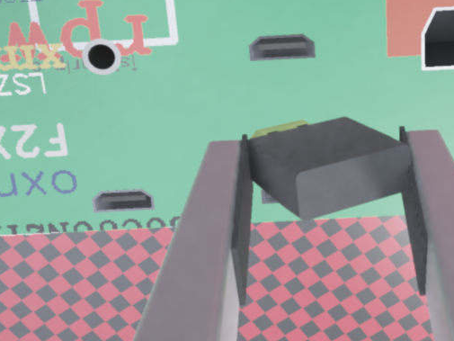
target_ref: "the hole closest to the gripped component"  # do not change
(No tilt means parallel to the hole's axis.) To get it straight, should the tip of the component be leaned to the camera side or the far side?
Lean it 15° to the camera side.
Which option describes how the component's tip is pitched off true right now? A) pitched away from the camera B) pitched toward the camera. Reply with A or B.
A
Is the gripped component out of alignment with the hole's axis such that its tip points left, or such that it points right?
left
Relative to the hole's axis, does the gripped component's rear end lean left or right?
right
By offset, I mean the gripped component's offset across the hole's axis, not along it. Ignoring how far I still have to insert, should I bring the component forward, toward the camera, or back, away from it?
I should bring it forward.
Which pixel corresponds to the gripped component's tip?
(280, 135)
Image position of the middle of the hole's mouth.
(281, 47)
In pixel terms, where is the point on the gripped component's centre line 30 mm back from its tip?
(355, 180)
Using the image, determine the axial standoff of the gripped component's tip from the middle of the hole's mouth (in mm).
32.8 mm
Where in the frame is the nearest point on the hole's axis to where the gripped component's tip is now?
(276, 107)
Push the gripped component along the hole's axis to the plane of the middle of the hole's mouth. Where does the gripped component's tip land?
(285, 70)
